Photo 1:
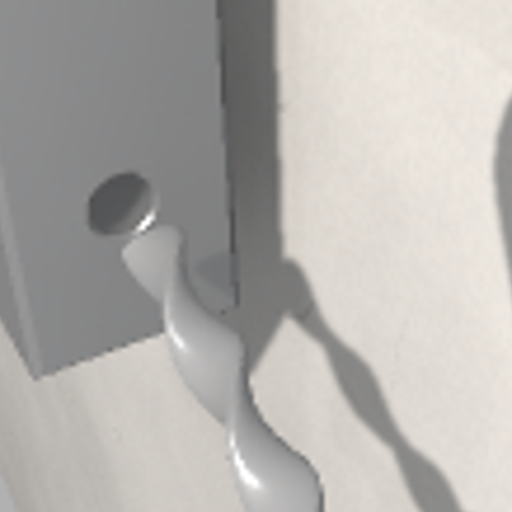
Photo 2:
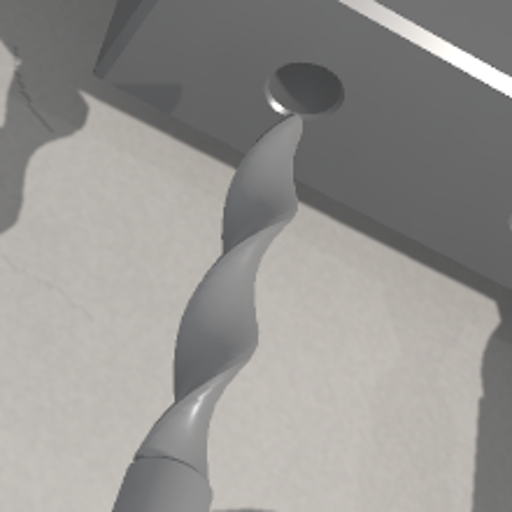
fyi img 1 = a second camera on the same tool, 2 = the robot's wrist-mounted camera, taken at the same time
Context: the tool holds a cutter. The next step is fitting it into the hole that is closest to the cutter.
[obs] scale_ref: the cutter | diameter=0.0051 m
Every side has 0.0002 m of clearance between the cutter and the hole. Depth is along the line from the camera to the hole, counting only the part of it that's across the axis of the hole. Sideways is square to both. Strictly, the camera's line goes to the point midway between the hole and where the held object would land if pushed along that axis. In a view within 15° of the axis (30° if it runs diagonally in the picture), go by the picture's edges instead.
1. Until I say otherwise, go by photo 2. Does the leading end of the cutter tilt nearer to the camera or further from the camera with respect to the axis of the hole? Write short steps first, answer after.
Leading end at (283, 137)
30 mm back along its center line: (176, 463)
If it were straight, that would be at (207, 505)
The difference has a component of 28.8 px nearer to the camera
At about 7.3 px/mm, that's 28.8 / 7.3 = 3.9 mm
Its tail end leans asin(3.9 / 30) = 7° that way, so its leading end points further from the camera
Final answer: Further
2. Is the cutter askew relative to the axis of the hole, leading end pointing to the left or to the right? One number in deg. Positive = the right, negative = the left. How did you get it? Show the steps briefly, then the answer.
Leading end at (283, 137)
30 mm back along its center line: (176, 463)
If it were straight, that would be at (207, 505)
The difference has a component of 37.7 px to the left
At about 17.29 px/mm, that's 37.7 / 17.29 = 2.2 mm
Its tail end leans asin(2.2 / 30) = 4° that way, so its leading end points to the right
Final answer: +4
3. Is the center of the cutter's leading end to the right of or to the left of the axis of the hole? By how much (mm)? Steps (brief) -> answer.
Leading end at (283, 137), hole at (304, 92)
Gap along the axis ≈ 4.9 mm
Pushed straight in, it lands at (292, 91)
Its miss has a component of 11.2 px to the left
Scale that way ≈ 13.24 px/mm
Offset = 11.2 / 13.24 = 0.8 mm
Final answer: 0.8 mm left
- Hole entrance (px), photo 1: (122, 206)
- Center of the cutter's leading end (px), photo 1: (152, 241)
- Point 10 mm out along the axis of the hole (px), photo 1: (172, 268)
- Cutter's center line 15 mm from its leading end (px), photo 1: (219, 372)
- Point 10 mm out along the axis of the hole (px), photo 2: (284, 191)
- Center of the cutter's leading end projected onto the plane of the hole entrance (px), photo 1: (129, 213)
